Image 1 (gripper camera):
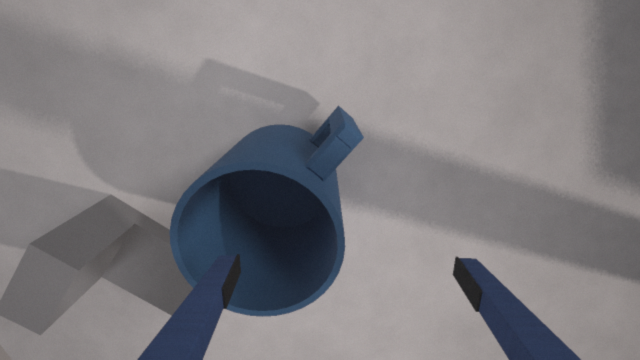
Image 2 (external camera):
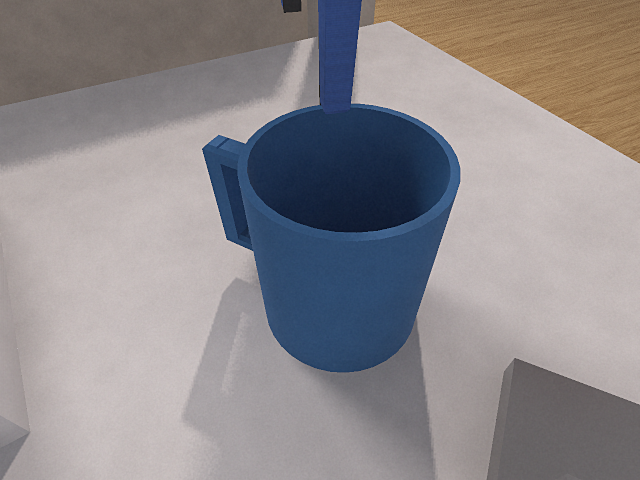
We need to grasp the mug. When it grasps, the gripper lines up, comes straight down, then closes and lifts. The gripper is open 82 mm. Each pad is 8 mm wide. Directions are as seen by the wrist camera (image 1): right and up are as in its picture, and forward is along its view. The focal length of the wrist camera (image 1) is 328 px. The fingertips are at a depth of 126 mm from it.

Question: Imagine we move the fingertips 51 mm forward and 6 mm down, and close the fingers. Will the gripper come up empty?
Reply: No
